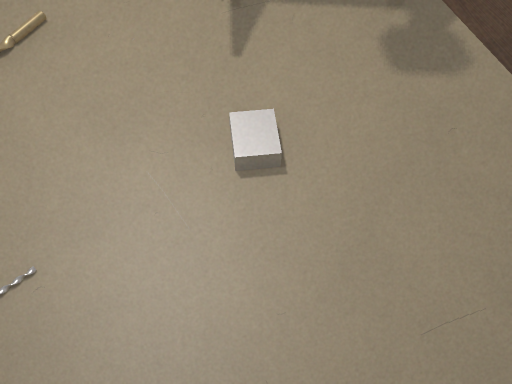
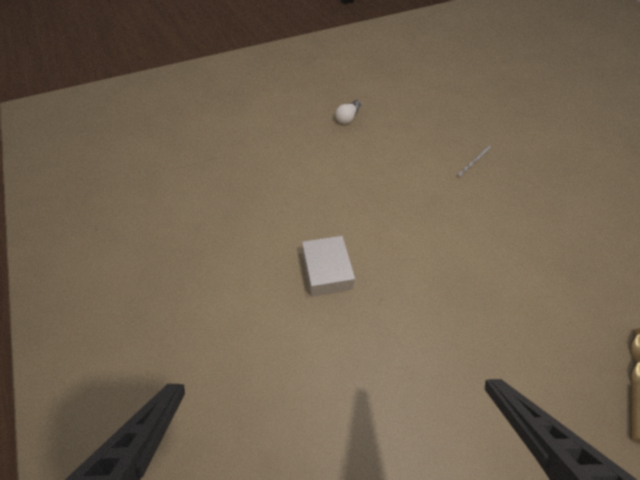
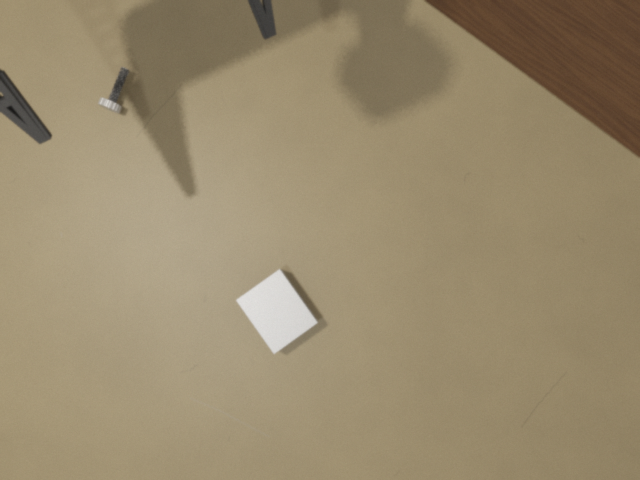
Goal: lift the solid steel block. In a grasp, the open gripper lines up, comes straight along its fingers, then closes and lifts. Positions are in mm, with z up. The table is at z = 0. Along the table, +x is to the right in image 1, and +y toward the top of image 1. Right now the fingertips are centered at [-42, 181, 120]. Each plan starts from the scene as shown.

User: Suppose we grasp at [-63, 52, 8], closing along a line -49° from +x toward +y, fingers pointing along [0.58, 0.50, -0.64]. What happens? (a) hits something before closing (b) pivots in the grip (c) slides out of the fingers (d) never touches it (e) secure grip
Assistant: c

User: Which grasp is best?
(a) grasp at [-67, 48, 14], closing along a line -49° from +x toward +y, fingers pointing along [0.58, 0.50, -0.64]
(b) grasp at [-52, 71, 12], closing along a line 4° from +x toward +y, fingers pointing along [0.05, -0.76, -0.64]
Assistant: (b)

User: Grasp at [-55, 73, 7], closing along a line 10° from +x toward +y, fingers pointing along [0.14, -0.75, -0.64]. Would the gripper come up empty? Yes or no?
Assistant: No

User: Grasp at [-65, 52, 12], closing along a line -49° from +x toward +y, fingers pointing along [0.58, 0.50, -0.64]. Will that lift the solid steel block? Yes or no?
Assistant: No

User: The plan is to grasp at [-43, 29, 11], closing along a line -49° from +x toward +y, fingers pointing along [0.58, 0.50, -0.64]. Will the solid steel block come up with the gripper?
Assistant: No.

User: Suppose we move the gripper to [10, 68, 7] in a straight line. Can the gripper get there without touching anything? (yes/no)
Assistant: no

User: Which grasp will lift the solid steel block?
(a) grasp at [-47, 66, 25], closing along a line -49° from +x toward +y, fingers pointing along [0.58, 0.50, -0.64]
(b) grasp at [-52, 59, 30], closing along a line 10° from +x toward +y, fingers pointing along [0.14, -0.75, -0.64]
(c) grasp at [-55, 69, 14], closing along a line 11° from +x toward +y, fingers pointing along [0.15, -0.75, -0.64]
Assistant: (c)

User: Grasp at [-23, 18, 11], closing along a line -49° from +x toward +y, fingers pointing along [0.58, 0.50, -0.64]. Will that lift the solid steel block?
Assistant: No.

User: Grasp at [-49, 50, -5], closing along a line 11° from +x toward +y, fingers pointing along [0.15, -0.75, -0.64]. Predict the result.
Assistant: A finger hits the table on the way in.

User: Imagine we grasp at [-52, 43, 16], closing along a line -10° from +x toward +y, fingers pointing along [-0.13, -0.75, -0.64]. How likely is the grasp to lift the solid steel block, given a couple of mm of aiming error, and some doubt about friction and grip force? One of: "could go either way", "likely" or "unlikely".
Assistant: could go either way
